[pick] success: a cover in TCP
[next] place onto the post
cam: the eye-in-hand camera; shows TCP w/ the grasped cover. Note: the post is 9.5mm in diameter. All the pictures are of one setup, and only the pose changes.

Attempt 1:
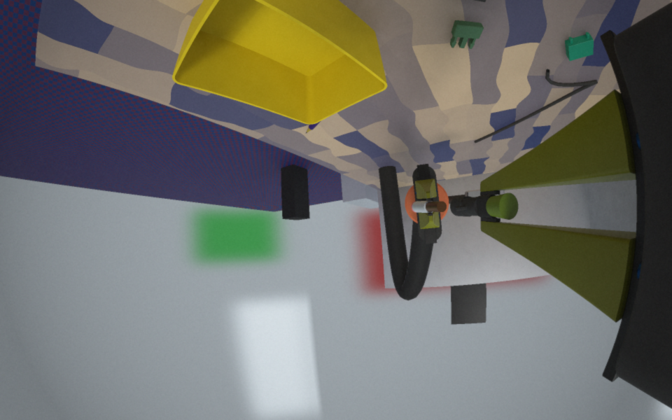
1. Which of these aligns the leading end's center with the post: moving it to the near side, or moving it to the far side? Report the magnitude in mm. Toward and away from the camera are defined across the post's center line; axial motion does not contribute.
0.0 mm
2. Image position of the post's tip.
[441, 206]
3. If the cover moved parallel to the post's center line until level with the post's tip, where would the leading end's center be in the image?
[441, 206]
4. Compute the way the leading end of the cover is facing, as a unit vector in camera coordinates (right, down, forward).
[-0.01, -0.01, 1.00]

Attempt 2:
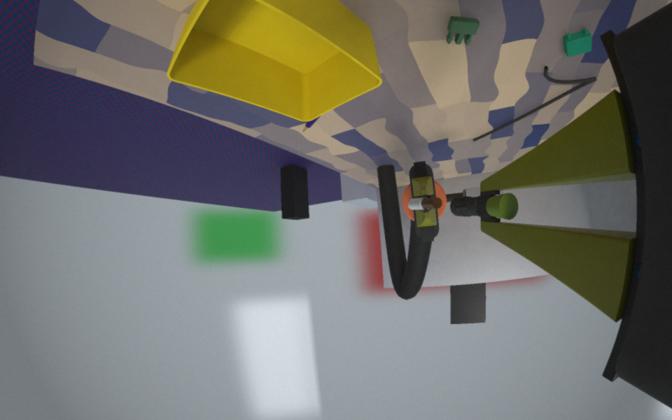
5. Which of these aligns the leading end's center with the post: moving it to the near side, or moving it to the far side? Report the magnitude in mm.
near side, 5.2 mm
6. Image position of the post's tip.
[437, 202]
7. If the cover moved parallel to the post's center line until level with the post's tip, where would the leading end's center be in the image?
[442, 206]
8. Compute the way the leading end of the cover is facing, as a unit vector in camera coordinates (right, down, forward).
[-0.01, -0.01, 1.00]

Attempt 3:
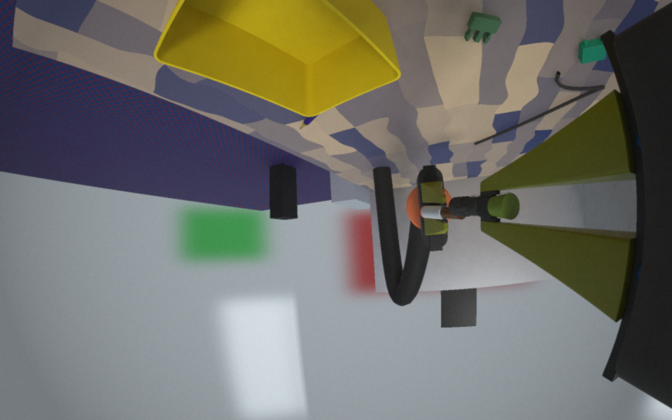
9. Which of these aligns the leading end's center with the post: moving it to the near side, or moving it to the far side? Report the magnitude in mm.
far side, 6.1 mm
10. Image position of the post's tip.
[461, 213]
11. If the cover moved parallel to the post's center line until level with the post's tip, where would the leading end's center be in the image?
[455, 206]
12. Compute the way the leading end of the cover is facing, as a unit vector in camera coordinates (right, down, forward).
[-0.06, -0.01, 1.00]

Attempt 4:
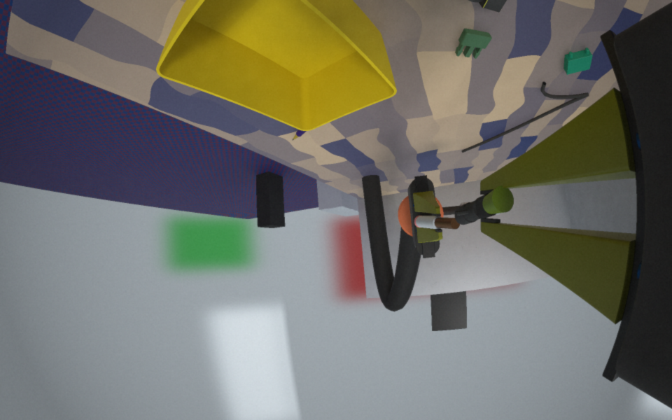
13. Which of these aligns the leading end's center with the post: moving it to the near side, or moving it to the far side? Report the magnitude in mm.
far side, 4.3 mm
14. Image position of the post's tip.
[455, 223]
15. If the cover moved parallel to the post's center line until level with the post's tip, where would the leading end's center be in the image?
[451, 215]
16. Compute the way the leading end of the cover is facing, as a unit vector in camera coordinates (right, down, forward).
[0.12, 0.16, 0.98]

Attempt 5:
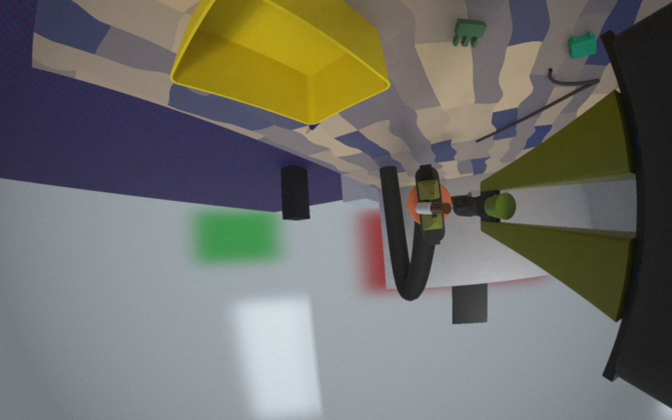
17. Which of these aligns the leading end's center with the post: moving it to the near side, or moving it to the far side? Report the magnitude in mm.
0.0 mm
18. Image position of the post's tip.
[446, 208]
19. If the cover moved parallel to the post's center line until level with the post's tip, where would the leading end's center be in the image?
[446, 206]
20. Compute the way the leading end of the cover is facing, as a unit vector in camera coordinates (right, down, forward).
[0.06, -0.01, 1.00]
